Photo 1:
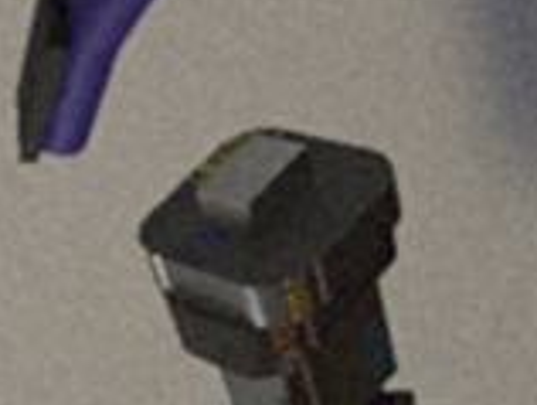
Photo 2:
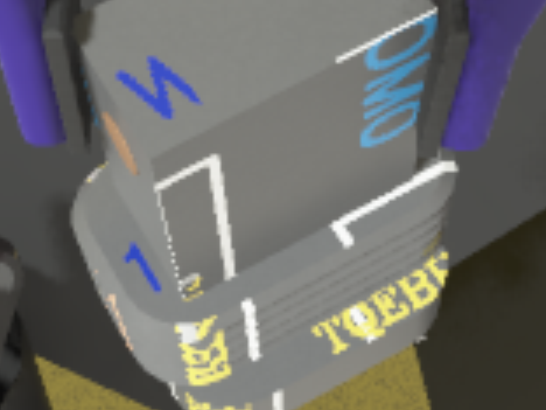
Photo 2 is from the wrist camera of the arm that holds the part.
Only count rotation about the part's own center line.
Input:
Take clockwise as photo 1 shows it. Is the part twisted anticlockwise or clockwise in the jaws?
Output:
clockwise
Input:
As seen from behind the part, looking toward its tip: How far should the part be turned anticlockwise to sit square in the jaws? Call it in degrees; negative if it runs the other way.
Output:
-30.4
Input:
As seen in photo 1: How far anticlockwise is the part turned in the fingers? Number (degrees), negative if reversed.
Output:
-30.4
